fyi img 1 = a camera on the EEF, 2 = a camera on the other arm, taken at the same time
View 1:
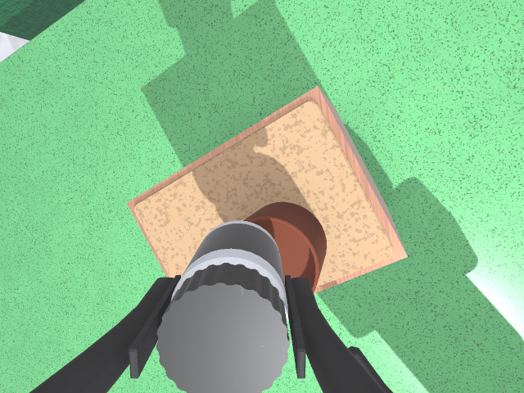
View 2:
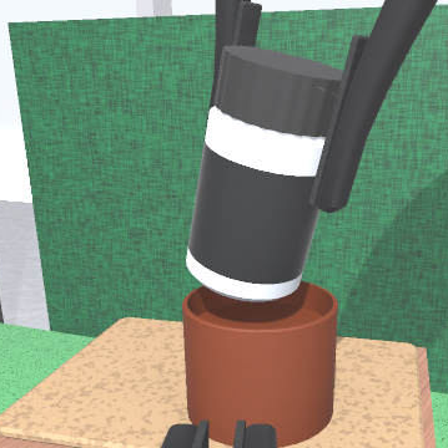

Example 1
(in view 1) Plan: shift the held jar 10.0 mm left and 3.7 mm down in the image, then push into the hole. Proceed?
No. That move goes the wrong way. Swing the held jar's tail end 15.9° left, pivoting on its leading end. Shift the held jar 10.0 mm right and 3.7 mm down in the image. Then push it straight in.
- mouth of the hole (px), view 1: [267, 267]
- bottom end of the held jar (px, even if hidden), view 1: [239, 258]
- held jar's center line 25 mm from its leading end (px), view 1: [234, 287]
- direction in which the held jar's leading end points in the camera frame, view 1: [0.00, -0.17, 0.99]
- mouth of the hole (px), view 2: [260, 299]
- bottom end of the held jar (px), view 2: [242, 274]
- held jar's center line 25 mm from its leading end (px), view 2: [261, 188]
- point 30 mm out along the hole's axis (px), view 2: [260, 182]
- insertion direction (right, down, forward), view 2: [-0.01, 0.94, 0.33]
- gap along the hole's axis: 3.9 mm
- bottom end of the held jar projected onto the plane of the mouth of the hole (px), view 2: [242, 287]
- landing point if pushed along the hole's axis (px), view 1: [242, 255]

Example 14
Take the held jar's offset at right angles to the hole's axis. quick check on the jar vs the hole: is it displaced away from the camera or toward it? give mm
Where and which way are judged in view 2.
away from the camera, 9.5 mm

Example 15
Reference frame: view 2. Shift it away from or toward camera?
Toward
